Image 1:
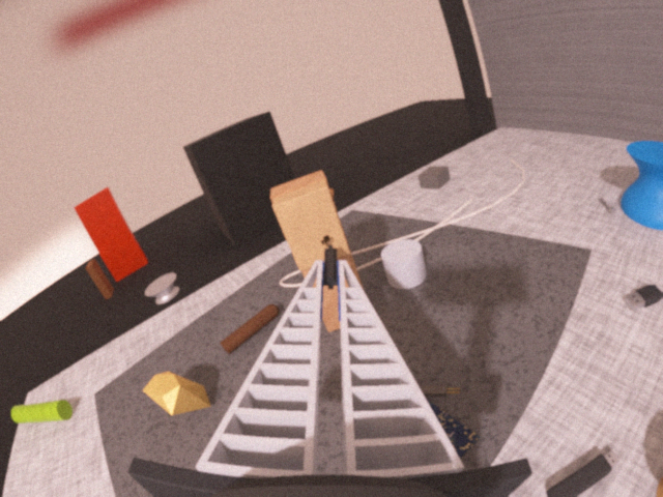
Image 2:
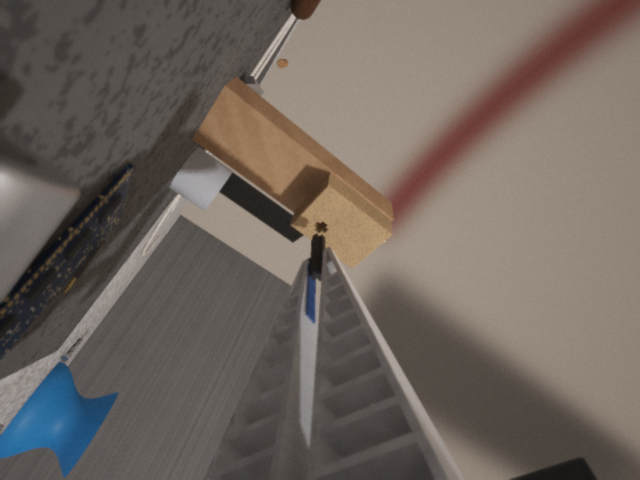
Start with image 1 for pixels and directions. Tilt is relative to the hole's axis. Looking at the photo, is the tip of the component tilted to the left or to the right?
To the right.
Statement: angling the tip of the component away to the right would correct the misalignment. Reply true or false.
false
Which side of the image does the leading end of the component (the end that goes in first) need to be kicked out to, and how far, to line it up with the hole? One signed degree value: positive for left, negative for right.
8.7°
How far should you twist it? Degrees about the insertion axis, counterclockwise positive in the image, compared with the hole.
+17.8
